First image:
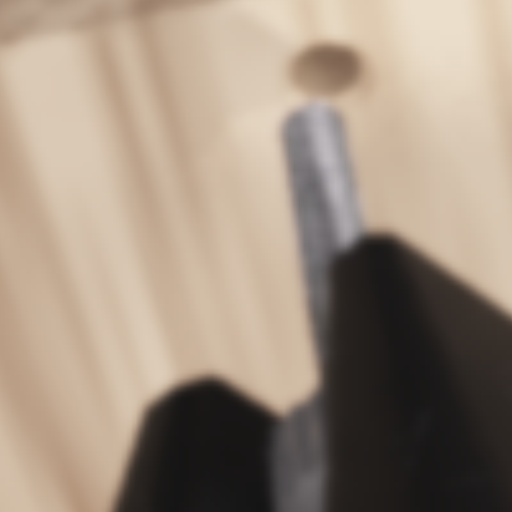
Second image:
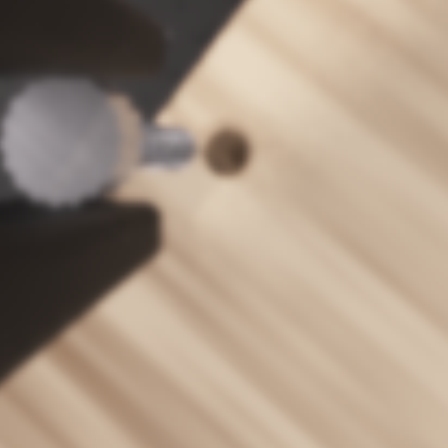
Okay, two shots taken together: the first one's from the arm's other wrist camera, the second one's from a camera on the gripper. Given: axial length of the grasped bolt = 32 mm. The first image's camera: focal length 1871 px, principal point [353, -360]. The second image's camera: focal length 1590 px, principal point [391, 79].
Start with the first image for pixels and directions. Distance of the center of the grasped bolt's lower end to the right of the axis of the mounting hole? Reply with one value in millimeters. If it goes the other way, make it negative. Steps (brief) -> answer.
Tip at [311, 124], mounting hole at [326, 79]
Gap along the axis ≈ 7.2 mm
Pushed straight in, it lands at [301, 59]
Its miss has a component of 21.3 px to the left
Scale that way ≈ 13.07 px/mm
Offset = 21.3 / 13.07 = 1.6 mm
=> -1.6

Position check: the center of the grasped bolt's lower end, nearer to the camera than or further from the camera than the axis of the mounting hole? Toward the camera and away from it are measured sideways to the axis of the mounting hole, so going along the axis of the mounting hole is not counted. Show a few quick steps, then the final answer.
The first image: tip at [311, 124], mounting hole at [326, 79]
The second image: tip at [177, 148], mounting hole at [223, 153]
Let g be the gap along the axis, d the offset away from the first image's camera, and s the offset to the right in the first image
s ≈ -1.6 mm
In the first image it looks 3.0 mm out along the axis: 0.67 g + 0.74 d + 0.01 s = 3.0
In the second image it looks 5.1 mm out along the axis: 0.34 g - 0.74 d - 0.59 s = 5.1
Solving: g = 7.1 mm, d = -2.4 mm
=> Nearer

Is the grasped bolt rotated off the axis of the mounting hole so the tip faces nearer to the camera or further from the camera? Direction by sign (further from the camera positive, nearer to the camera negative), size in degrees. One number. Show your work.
If it were straight, the grasped bolt would be seen about 43° from end-on
It's seen about 45° from end-on
Its tail end leans 45 - 43 = 2° further from the camera, so its tip points nearer to the camera
=> -2

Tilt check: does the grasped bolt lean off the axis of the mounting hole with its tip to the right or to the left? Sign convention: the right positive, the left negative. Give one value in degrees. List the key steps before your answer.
Tip at [311, 124]
10 mm back along its center line: [330, 228]
If it were straight, that would be at [326, 226]
The difference has a component of 3.4 px to the right
At about 14.67 px/mm, that's 3.4 / 14.67 = 0.2 mm
Its tail end leans asin(0.2 / 10) = 1° that way, so its tip points to the left
=> -1
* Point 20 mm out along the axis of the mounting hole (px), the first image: [358, 277]
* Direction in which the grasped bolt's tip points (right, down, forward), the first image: [-0.15, -0.49, 0.86]
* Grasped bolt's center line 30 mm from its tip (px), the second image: [69, 140]
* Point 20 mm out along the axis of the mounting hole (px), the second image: [157, 149]
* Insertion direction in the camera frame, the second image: [0.24, 0.07, 0.97]
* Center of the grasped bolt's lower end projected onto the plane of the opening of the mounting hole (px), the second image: [200, 149]

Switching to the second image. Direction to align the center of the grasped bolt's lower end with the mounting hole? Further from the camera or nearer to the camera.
Nearer

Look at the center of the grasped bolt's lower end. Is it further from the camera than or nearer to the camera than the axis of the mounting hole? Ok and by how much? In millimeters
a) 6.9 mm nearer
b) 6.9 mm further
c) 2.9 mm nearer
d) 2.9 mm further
d
